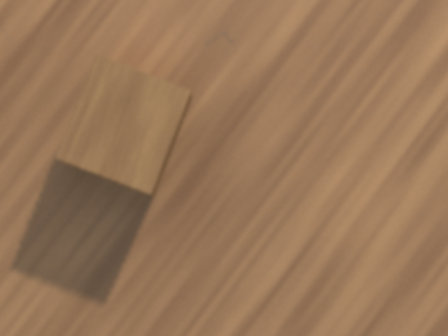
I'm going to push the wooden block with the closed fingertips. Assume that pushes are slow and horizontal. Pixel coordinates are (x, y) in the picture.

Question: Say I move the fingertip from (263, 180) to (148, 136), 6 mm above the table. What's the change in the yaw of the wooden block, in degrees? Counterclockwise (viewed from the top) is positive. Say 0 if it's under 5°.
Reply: 0
